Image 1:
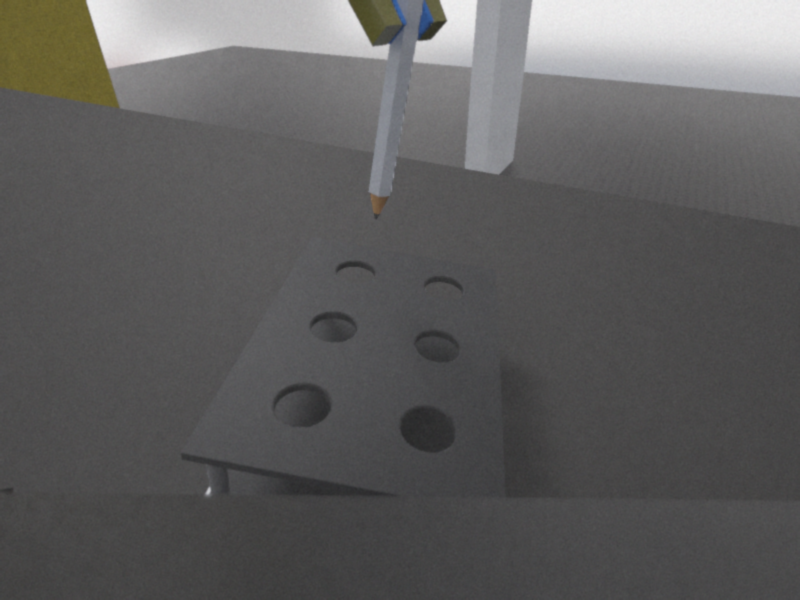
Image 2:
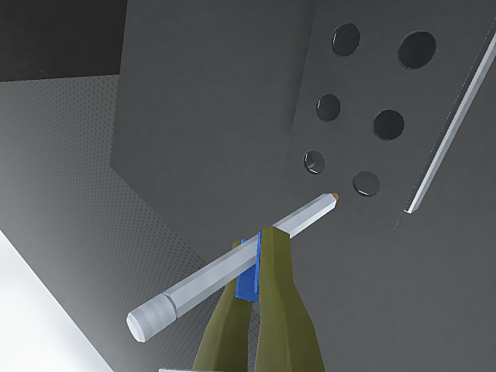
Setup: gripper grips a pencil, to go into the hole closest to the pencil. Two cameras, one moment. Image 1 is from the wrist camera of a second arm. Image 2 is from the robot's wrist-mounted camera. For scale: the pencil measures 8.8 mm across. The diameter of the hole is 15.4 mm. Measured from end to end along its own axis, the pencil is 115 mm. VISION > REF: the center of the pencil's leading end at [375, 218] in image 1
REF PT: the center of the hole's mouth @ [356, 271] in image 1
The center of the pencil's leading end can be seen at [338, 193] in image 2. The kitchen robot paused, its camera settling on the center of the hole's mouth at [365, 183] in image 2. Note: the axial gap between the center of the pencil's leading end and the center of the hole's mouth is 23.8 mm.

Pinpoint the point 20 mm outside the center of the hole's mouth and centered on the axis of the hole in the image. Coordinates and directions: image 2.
[351, 195]

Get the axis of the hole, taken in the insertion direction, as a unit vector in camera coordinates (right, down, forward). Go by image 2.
[0.65, -0.32, 0.69]

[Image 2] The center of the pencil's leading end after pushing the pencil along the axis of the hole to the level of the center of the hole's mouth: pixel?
[356, 181]

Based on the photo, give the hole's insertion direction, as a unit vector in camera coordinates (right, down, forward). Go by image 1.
[-0.13, 0.81, 0.57]

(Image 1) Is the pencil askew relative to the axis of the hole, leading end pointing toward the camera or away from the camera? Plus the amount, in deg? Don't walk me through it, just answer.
0°

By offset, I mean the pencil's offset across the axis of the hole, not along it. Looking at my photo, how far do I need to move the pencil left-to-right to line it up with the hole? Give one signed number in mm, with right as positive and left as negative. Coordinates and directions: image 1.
-6 mm

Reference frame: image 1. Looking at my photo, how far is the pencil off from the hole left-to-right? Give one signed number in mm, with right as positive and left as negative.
+6 mm

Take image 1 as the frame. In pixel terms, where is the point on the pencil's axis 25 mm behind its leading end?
[386, 152]

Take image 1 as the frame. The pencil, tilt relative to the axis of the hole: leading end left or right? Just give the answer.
Left

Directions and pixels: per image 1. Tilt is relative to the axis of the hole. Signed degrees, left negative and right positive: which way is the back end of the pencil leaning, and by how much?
+3°

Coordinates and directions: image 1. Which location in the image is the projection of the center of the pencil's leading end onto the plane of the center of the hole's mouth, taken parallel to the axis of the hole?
[370, 273]

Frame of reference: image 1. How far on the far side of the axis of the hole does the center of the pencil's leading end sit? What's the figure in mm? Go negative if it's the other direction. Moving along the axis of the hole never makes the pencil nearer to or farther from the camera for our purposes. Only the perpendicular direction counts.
0

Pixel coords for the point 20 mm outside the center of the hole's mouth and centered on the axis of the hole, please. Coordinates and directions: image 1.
[360, 226]

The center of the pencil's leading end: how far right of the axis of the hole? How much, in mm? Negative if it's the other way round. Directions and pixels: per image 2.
-6

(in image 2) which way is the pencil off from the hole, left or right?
left
